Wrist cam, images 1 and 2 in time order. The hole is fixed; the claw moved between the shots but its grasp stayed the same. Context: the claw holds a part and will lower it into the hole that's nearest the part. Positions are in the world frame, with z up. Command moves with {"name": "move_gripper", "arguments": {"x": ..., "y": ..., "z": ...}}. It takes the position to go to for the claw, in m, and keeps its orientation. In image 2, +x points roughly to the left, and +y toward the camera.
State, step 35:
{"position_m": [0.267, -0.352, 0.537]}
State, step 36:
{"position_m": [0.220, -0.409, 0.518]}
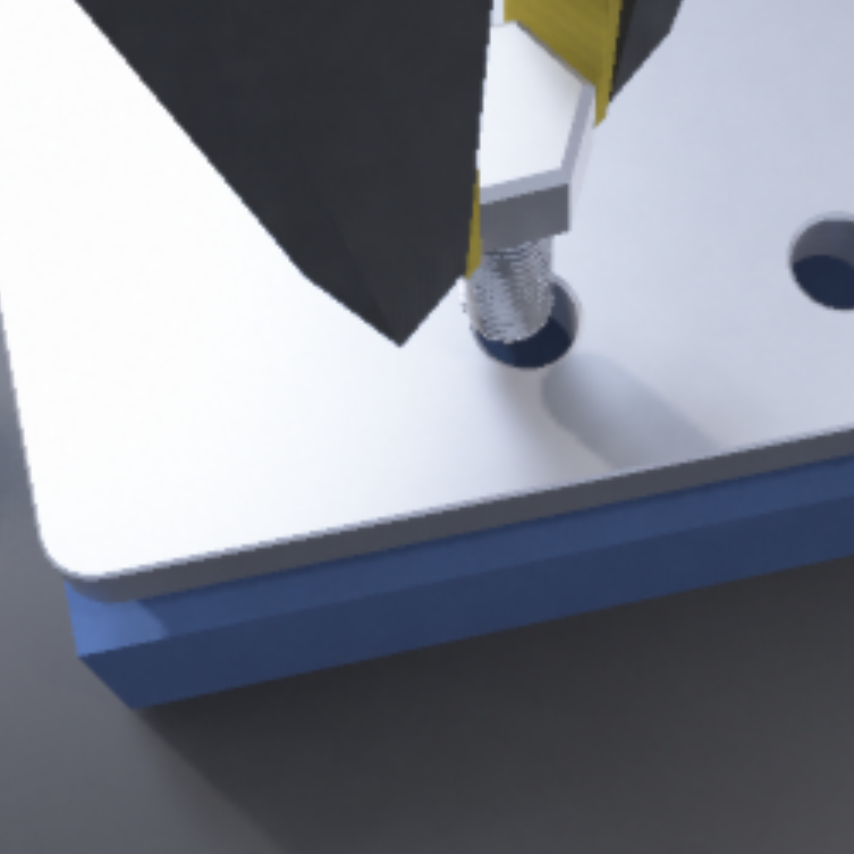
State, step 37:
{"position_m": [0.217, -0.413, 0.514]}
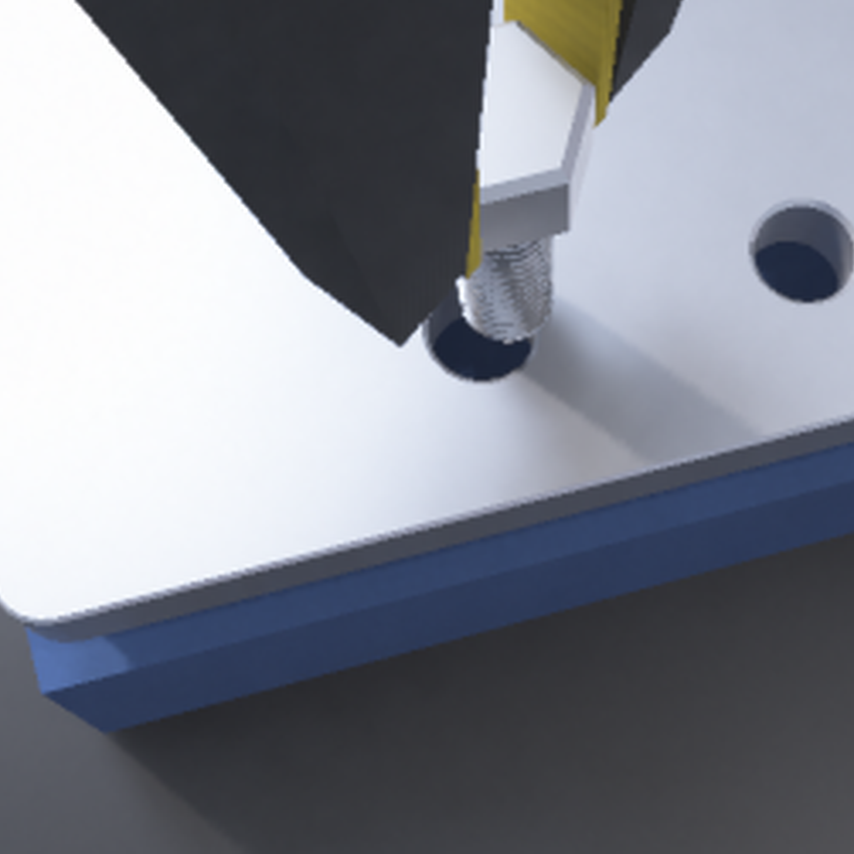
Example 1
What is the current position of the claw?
[0.217, -0.413, 0.514]

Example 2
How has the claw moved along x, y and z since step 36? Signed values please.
[-0.003, -0.004, -0.004]

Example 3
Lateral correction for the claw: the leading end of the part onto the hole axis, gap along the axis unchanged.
{"name": "move_gripper", "arguments": {"x": 0.219, "y": -0.411, "z": 0.514}}
